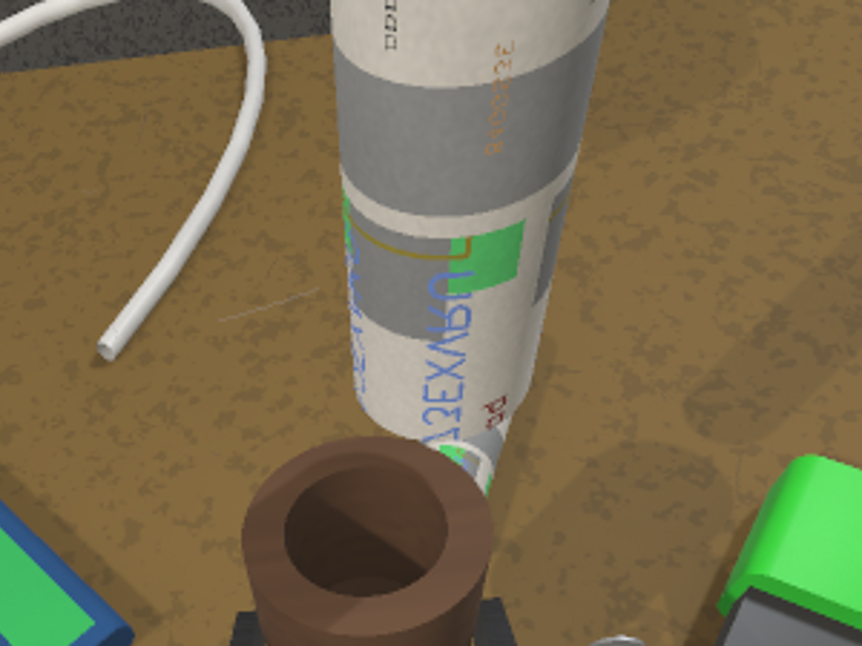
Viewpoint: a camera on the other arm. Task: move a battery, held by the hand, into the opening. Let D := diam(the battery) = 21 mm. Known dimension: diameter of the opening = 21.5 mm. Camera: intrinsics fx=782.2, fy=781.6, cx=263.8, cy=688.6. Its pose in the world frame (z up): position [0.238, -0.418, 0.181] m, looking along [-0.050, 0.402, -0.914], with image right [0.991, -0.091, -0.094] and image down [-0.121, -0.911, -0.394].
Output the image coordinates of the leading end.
x=441, y=375
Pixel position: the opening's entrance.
x=364, y=528
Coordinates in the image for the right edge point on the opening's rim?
x=448, y=529
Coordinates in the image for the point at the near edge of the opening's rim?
x=360, y=596
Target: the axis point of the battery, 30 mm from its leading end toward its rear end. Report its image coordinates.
x=459, y=113
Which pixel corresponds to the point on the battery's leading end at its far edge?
x=441, y=312
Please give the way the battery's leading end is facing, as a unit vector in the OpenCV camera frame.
[0.15, 0.40, 0.91]
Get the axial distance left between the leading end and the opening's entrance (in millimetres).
13.7 mm
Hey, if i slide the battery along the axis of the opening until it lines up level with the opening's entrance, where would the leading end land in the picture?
x=433, y=456
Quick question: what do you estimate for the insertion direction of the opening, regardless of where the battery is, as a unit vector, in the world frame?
[0.03, -0.07, -1.00]
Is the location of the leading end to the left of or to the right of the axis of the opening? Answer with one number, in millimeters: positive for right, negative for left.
8.8
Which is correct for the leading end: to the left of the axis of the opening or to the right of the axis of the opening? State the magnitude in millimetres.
right, 8.8 mm
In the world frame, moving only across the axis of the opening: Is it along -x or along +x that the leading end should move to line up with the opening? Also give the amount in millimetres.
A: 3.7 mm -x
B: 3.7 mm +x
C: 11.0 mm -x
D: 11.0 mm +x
C
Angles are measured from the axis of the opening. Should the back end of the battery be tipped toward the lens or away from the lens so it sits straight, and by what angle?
Away from the lens, 4°
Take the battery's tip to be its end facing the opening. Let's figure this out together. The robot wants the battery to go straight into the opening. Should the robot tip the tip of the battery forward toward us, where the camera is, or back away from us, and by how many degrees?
Forward toward us, 4 degrees.
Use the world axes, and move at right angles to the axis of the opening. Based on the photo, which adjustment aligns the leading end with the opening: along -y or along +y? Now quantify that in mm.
-y, 10.6 mm
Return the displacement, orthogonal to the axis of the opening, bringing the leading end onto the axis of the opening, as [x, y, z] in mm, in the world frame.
[-11.0, -10.6, 0.5]
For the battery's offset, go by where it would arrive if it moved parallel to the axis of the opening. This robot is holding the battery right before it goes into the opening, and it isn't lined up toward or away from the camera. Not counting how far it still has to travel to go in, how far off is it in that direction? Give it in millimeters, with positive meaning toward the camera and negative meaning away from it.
-12.5 mm
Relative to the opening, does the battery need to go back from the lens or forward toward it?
Forward toward the lens, 12.5 mm.
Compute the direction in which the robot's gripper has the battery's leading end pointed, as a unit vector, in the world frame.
[0.06, -0.01, -1.00]
